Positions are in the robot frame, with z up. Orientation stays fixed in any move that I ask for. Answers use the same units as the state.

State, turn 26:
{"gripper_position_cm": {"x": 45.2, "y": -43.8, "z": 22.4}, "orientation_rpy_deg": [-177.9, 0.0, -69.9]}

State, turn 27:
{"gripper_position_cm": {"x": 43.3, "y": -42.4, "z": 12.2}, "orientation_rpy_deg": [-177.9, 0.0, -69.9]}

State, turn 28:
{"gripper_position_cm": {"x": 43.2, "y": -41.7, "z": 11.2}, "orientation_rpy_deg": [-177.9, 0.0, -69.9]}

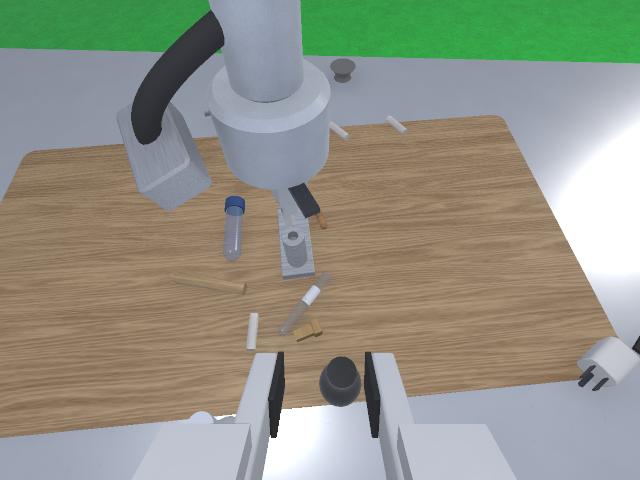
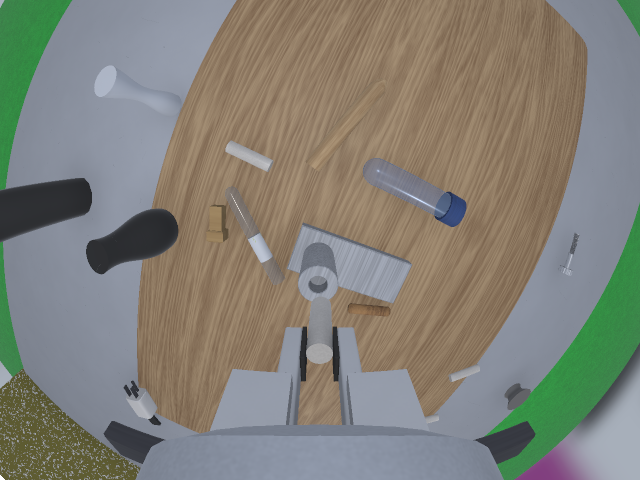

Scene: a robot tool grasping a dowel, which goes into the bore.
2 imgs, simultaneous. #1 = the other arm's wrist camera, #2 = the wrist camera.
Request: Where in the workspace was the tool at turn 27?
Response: {"x": 43.3, "y": -42.4, "z": 12.2}
